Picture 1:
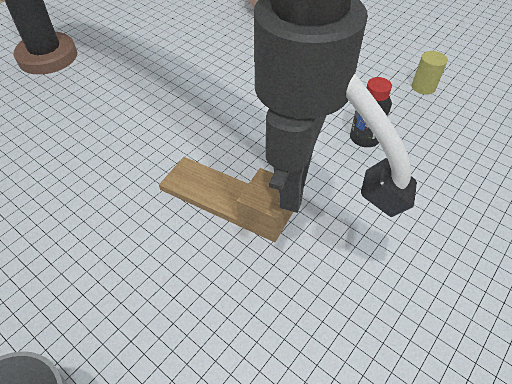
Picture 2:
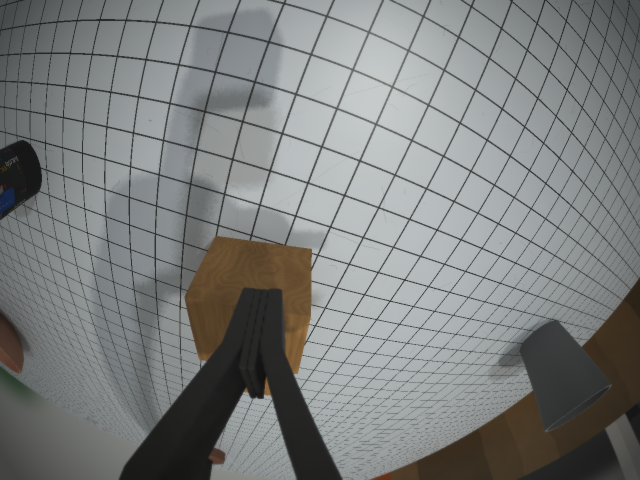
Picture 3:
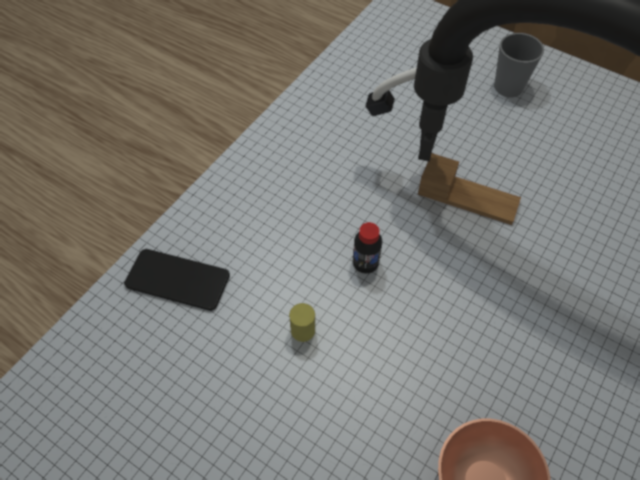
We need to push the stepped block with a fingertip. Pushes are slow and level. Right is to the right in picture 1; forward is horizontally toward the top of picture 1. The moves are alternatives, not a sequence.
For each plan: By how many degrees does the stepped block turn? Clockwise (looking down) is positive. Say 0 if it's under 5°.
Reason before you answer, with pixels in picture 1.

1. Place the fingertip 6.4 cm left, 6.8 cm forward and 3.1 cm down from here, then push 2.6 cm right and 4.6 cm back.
Center of mass: [247, 199]
Path: [230, 173] to [252, 205]
The line of the push goes through the center of mass.
That leaves almost no lever to turn it.
Answer: 0

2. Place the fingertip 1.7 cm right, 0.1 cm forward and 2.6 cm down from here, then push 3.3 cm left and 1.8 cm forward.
Center of mass: [247, 199]
Path: [305, 219] to [272, 205]
Looking along the push, its line passes 0.1 cm right of the center of mass.
That leaves almost no lever to turn it.
Answer: 0

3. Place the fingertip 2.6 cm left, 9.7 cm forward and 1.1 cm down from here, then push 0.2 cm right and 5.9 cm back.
Center of mass: [247, 199]
Path: [263, 143] to [266, 182]
Looking along the push, its line passes 2.1 cm left of the center of mass.
Pushing on the left turns it clockwise.
Answer: 13
